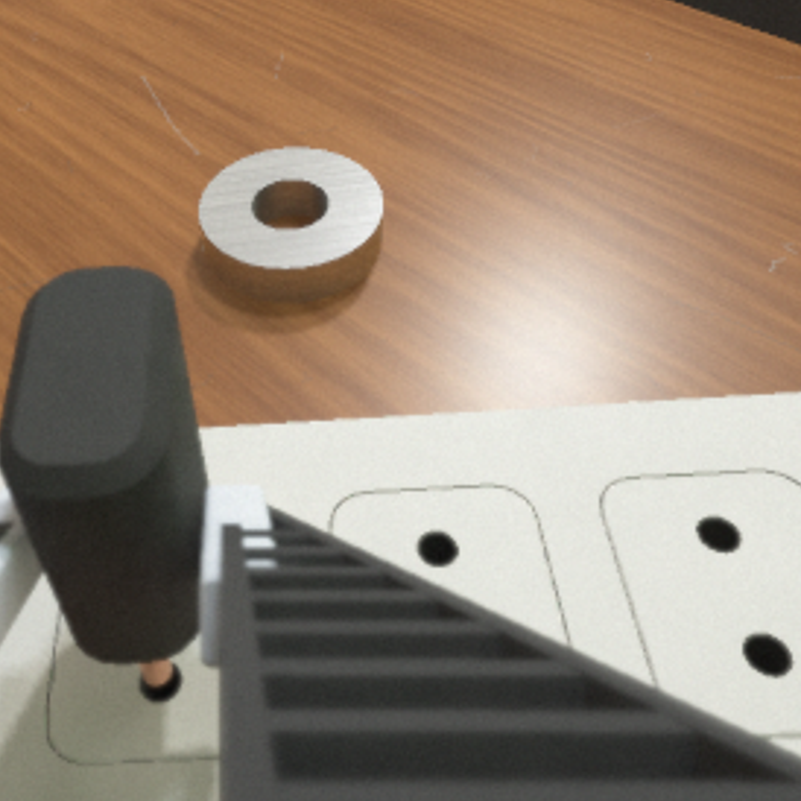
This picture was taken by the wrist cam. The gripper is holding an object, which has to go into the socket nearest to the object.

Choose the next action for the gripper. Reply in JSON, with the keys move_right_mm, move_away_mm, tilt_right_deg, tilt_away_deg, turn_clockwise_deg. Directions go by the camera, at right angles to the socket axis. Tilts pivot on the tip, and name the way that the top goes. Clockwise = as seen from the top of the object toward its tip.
{"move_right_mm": 0.0, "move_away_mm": 0.0, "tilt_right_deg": 0, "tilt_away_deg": 0, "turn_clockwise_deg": 0}

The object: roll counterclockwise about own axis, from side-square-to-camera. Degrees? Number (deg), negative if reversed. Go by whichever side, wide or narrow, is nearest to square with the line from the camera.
-18

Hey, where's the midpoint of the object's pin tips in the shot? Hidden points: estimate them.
(160, 609)

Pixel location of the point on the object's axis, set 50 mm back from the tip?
(99, 402)

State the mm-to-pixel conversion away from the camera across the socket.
6.1

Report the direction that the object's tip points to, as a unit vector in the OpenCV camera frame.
[0.09, 0.71, 0.69]

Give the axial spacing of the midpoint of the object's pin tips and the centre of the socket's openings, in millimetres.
3.0 mm

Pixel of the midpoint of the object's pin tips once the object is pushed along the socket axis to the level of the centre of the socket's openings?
(163, 619)

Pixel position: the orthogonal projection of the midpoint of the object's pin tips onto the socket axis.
(160, 609)

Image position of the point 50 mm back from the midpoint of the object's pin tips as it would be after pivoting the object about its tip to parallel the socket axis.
(98, 404)
